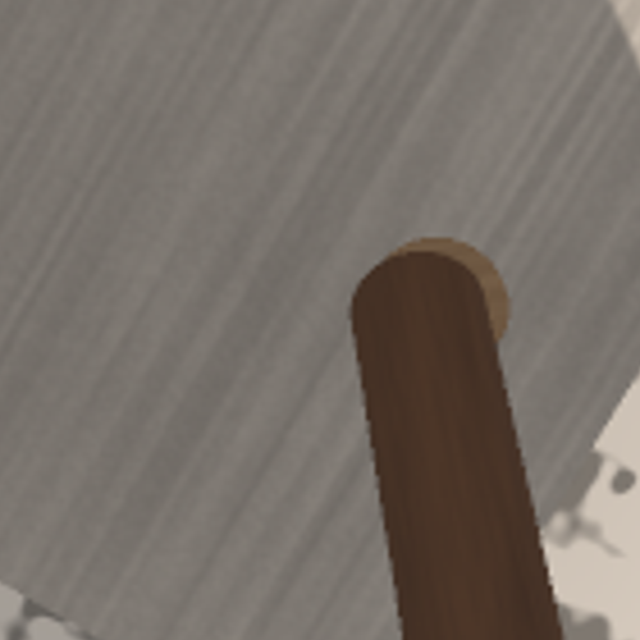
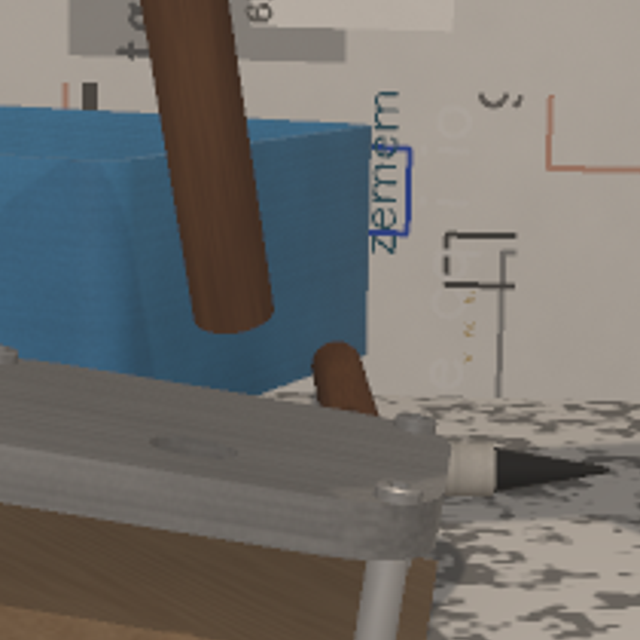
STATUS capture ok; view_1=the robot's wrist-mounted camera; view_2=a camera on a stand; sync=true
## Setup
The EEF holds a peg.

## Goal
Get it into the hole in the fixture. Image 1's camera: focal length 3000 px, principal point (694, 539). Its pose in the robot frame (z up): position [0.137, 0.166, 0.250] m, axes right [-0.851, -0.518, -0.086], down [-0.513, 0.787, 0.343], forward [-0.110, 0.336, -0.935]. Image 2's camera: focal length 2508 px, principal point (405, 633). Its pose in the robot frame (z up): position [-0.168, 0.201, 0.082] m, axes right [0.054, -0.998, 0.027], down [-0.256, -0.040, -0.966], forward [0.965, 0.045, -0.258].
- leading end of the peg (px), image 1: (418, 309)
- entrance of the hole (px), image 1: (437, 308)
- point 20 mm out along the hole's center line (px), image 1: (409, 353)
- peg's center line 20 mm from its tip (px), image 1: (448, 464)
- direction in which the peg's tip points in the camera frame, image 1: [-0.18, -0.59, 0.79]
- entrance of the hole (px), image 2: (194, 447)
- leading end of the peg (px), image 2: (233, 313)
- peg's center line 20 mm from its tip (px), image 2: (210, 164)
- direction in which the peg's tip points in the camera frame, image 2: [0.10, 0.80, 0.59]
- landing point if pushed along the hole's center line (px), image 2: (215, 448)
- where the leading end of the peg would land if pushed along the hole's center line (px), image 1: (441, 274)
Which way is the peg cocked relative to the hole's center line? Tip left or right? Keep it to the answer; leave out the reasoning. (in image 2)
right
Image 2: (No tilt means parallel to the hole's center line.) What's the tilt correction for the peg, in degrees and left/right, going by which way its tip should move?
15° left
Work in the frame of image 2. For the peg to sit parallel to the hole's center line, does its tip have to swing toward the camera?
yes
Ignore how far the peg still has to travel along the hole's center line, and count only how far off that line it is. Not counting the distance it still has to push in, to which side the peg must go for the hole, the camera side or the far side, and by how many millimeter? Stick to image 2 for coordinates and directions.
To the camera side, 0.8 mm.
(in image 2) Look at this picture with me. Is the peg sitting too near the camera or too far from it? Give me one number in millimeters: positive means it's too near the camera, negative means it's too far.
-0.8 mm
